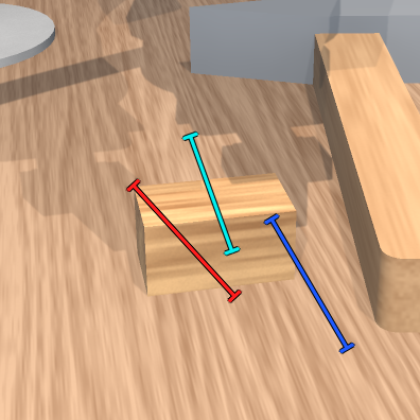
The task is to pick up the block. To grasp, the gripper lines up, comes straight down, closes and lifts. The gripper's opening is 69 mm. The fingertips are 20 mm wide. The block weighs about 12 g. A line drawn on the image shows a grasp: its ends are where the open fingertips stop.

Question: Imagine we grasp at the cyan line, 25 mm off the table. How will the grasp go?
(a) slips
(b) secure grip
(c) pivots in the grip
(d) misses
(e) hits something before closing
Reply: d
